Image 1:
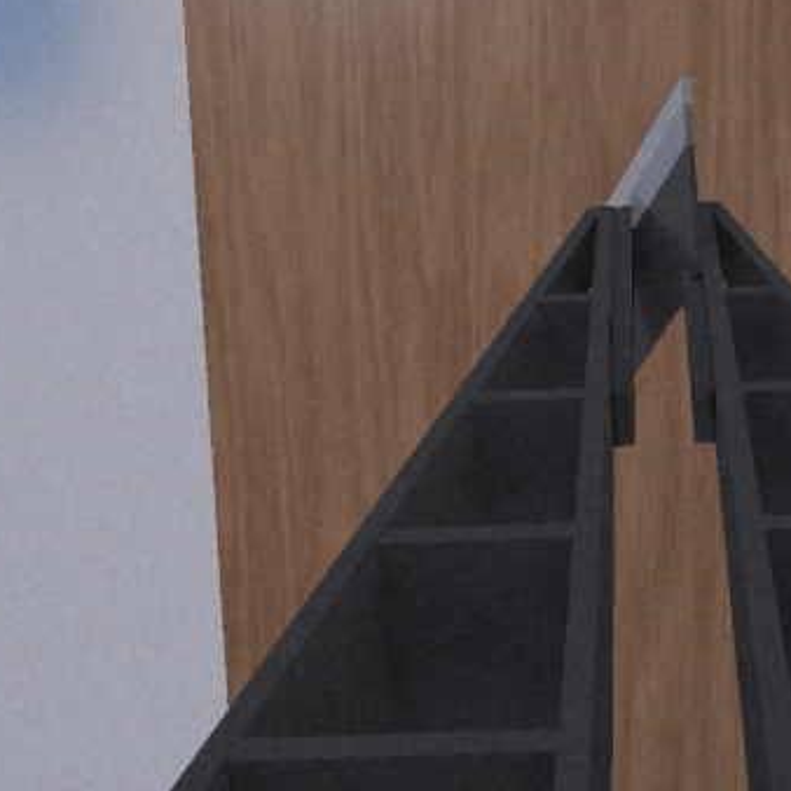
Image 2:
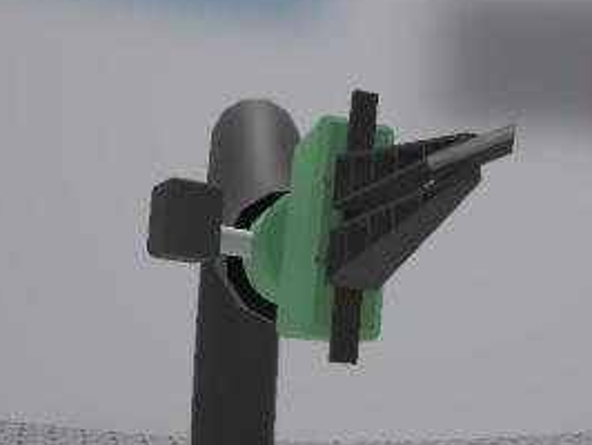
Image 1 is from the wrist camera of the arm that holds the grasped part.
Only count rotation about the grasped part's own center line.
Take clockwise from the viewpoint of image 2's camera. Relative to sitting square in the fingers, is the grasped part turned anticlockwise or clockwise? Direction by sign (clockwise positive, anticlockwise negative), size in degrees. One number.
-24.9

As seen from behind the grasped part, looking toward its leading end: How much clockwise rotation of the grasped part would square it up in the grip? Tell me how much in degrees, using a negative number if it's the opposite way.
-24.9

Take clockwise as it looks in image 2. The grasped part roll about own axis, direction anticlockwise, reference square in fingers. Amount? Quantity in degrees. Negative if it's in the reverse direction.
24.9

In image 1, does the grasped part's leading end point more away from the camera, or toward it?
Away
